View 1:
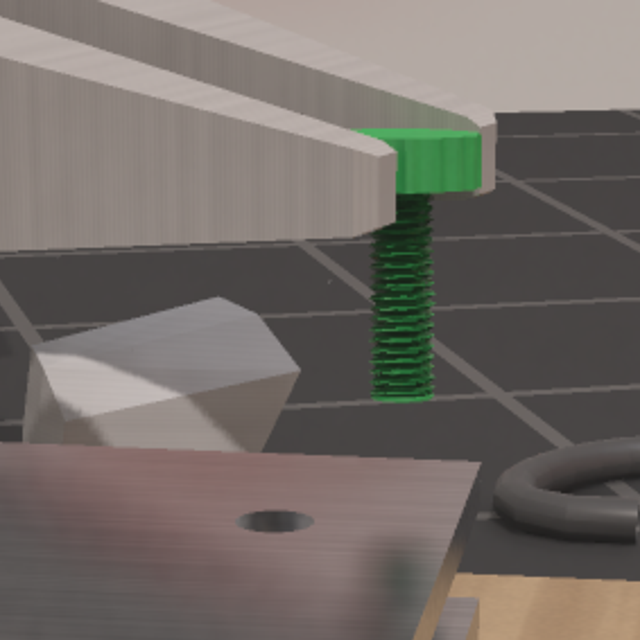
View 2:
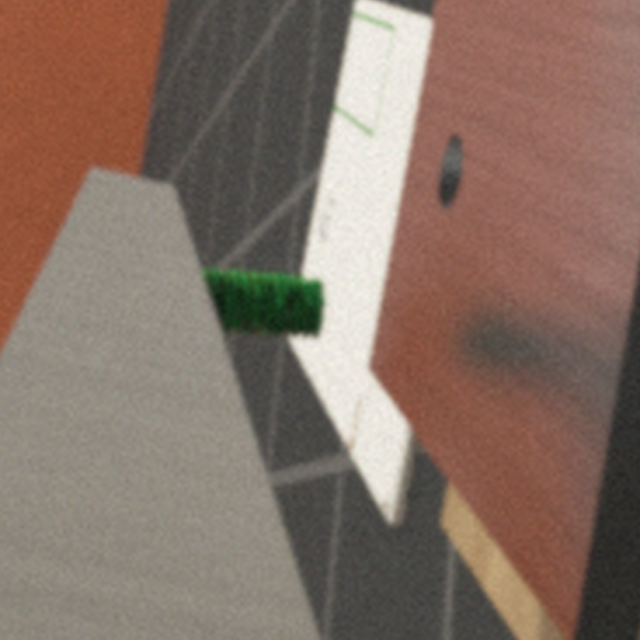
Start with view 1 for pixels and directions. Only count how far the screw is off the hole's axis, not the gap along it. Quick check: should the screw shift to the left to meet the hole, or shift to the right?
It should shift to the left.

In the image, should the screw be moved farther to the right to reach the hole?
No

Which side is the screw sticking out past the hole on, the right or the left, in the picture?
right

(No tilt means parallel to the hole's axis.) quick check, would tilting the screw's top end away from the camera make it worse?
yes

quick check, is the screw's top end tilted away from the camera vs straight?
yes

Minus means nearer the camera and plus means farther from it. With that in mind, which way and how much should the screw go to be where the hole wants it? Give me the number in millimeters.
-14.4 mm

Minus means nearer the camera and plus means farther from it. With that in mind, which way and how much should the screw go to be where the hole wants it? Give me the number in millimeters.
-14.4 mm
